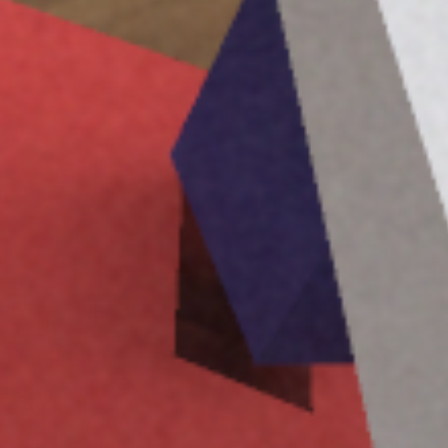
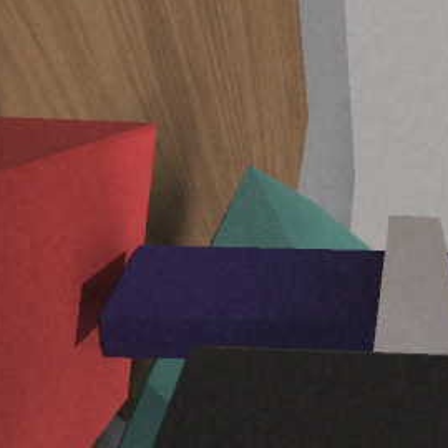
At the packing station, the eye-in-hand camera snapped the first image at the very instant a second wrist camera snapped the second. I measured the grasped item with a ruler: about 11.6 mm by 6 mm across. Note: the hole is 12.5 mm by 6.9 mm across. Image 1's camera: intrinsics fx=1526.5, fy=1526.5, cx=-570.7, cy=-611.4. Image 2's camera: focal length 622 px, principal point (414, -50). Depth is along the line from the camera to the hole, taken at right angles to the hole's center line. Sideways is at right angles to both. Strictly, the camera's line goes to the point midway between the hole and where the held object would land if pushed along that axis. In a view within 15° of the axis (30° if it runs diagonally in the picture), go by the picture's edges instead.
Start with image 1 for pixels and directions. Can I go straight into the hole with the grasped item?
No. Twist the grasped item 24° clockwise, as seen from its back end. Then slide it straight in.
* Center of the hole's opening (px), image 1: (243, 275)
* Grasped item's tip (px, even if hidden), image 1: (259, 259)
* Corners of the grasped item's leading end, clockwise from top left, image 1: (183, 173), (259, 172), (343, 355), (259, 355)
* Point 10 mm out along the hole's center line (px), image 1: (299, 183)
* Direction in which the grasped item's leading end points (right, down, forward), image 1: [0.01, 0.83, 0.56]
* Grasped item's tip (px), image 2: (116, 297)
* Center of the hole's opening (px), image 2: (102, 295)
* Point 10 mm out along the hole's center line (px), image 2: (182, 297)
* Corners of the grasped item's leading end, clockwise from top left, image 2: (131, 253), (134, 281), (99, 347), (96, 316)
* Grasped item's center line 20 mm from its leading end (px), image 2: (276, 300)
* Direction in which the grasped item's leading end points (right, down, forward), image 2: [-1.00, -0.04, -0.04]
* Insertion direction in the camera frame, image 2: [-1.00, -0.05, -0.03]
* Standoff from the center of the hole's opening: 1.7 mm
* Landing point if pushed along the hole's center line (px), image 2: (102, 297)
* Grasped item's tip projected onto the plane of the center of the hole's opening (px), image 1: (250, 274)
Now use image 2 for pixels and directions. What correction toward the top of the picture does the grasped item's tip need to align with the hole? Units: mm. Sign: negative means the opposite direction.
0.2
